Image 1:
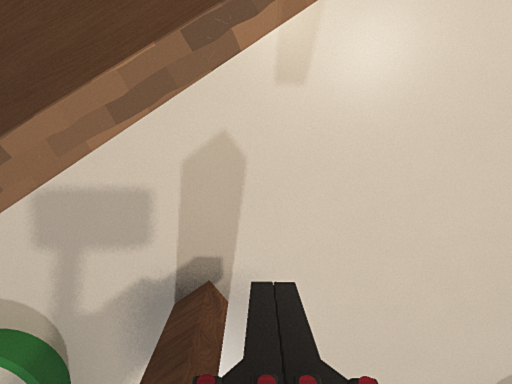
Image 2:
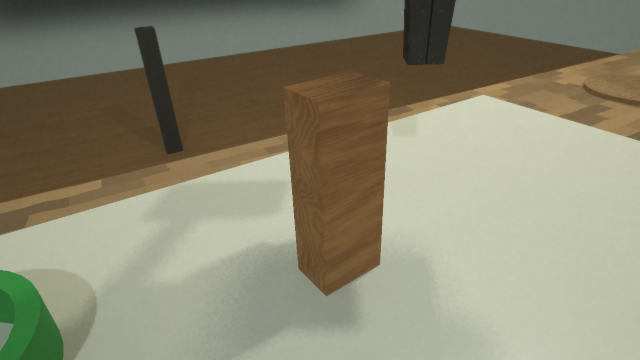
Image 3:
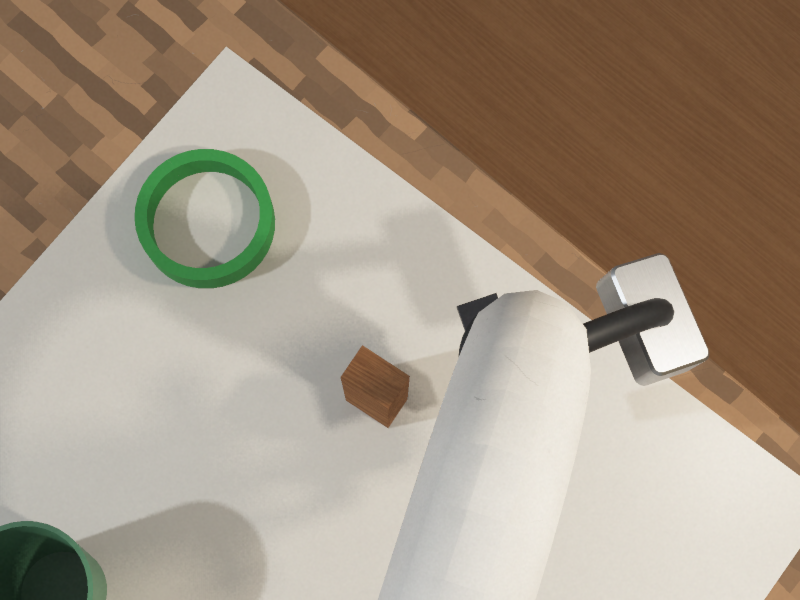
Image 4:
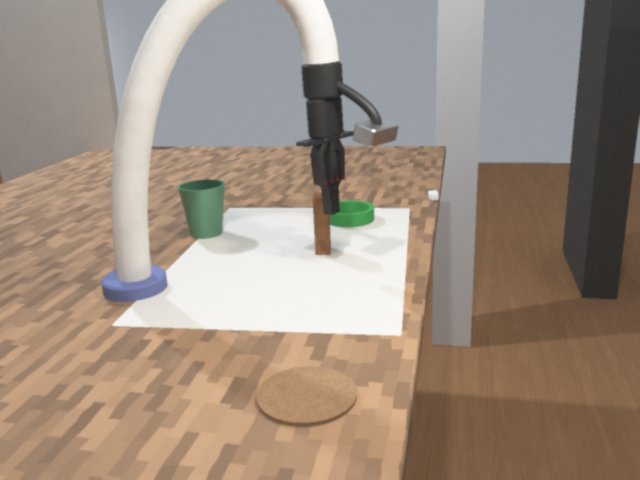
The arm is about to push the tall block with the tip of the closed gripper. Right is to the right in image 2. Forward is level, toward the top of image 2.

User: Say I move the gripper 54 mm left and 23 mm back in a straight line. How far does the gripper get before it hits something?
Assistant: All the way
